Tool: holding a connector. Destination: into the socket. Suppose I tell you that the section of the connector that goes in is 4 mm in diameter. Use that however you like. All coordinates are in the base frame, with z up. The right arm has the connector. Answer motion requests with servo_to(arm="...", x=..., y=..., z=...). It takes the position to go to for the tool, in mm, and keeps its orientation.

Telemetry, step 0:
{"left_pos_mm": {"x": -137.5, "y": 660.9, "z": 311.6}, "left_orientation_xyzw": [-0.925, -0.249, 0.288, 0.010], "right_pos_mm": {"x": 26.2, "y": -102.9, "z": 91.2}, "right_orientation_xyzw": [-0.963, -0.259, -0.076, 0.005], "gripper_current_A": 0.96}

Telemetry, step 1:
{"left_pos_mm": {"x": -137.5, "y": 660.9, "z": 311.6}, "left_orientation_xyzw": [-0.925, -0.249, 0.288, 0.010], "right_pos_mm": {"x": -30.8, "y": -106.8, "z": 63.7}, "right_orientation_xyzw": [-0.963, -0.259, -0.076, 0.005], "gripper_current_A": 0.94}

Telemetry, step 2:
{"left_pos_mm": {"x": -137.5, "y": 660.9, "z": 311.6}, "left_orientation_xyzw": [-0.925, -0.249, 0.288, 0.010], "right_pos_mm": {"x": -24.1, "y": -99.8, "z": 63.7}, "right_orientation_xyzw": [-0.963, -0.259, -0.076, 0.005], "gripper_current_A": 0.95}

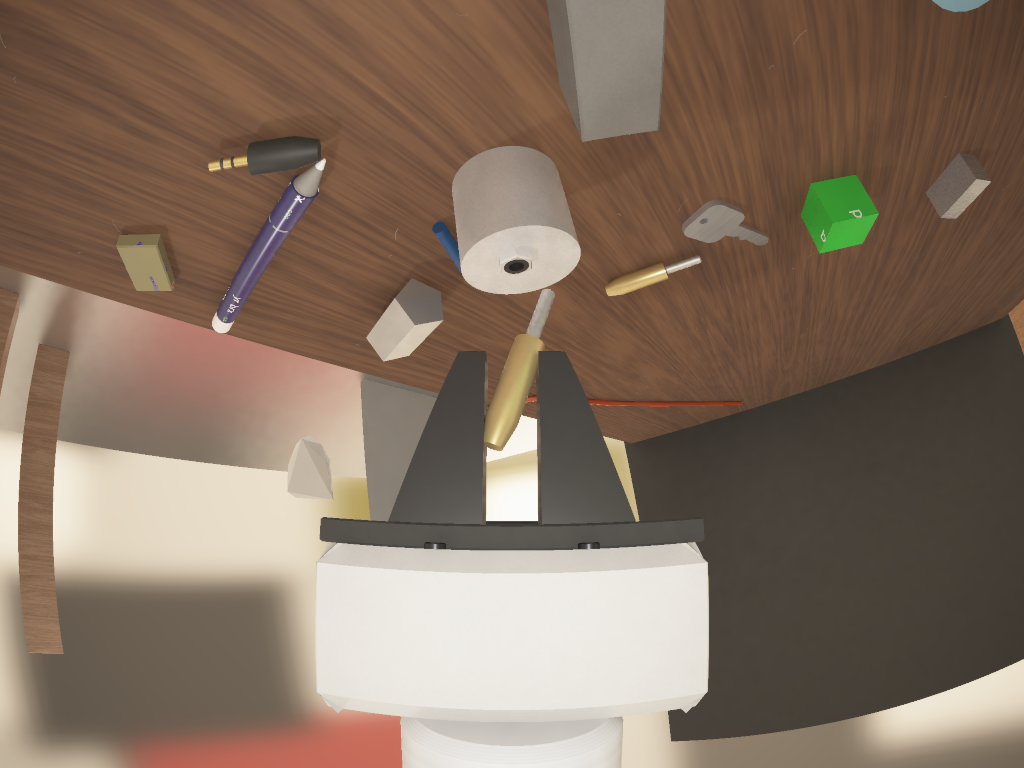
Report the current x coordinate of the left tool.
-137.5
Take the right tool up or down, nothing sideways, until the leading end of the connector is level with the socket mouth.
servo_to(arm="right", x=-24.1, y=-99.8, z=54.8)
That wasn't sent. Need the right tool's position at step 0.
{"x": 26.2, "y": -102.9, "z": 91.2}
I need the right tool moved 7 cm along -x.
servo_to(arm="right", x=-94.1, y=-99.8, z=63.7)
